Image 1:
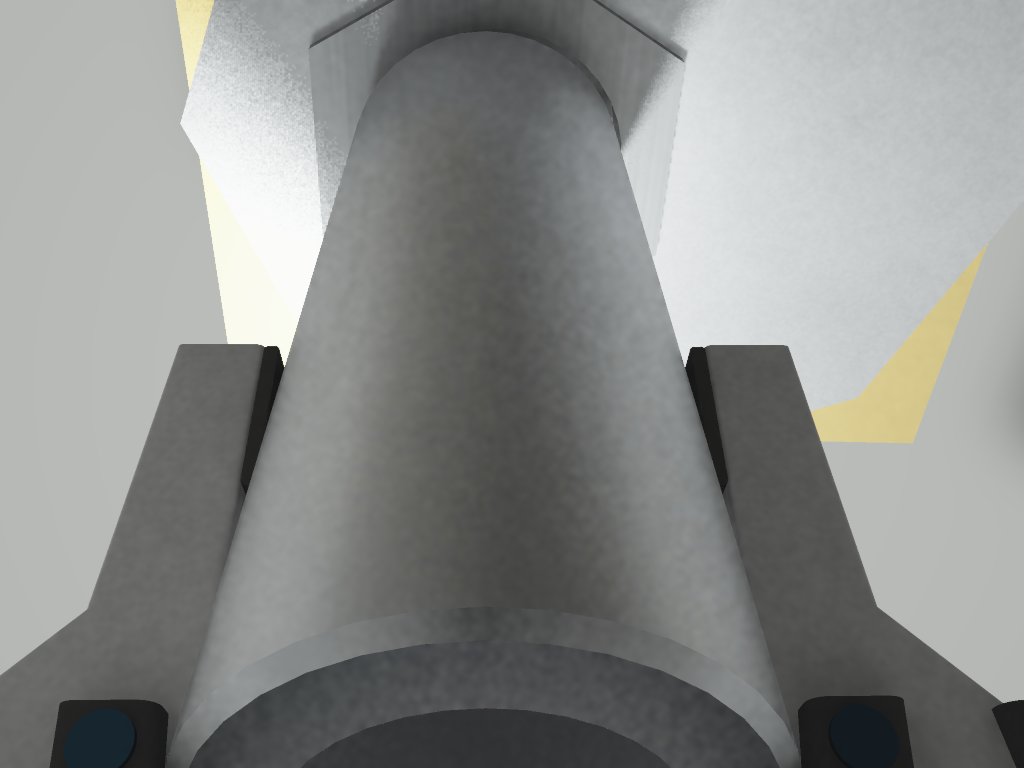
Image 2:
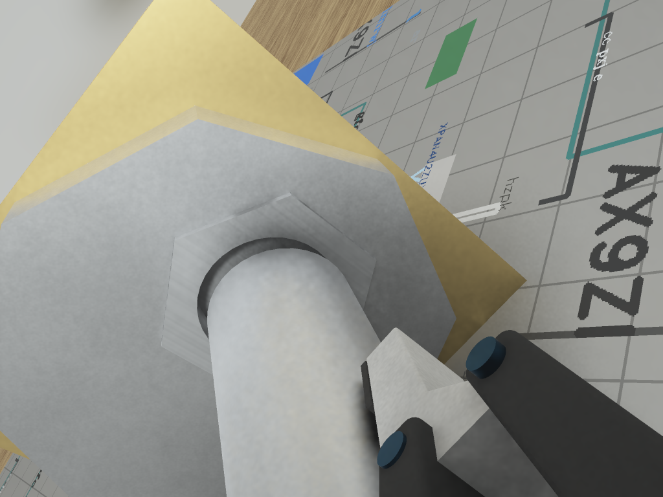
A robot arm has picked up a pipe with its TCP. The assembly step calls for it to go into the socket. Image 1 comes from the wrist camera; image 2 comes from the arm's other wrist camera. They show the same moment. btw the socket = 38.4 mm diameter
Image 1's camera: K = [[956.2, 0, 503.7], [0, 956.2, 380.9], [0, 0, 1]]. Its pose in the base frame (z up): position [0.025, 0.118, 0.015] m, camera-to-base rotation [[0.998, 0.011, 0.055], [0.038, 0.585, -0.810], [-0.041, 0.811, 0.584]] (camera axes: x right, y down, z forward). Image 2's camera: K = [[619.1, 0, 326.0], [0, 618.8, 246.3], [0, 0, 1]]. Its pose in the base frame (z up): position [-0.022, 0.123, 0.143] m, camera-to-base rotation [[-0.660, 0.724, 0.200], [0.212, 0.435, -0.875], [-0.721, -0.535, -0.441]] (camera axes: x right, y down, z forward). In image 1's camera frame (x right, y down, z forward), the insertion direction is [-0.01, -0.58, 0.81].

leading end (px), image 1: (485, 166)
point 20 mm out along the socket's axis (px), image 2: (282, 344)
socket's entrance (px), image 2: (270, 302)
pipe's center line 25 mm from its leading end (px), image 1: (485, 247)
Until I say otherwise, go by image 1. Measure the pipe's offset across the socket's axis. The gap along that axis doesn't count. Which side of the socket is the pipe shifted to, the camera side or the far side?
The camera side, 2 mm.
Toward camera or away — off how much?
2 mm toward the camera.
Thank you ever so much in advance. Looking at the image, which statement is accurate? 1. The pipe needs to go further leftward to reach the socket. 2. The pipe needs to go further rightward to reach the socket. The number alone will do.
2
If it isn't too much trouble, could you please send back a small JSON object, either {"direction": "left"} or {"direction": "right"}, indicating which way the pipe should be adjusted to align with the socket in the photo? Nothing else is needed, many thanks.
{"direction": "right"}
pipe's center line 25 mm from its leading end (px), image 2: (300, 372)
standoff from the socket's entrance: 6 mm
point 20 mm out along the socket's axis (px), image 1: (495, 218)
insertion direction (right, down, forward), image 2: [-0.23, -0.42, 0.88]
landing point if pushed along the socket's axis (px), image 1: (485, 148)
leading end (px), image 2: (281, 314)
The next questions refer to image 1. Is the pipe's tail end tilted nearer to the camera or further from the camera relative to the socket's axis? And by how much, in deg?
0.1° nearer
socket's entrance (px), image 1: (494, 159)
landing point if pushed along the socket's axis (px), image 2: (277, 302)
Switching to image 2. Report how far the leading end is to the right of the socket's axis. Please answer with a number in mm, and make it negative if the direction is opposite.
2
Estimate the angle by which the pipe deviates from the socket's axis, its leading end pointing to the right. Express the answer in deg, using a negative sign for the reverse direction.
-0.1
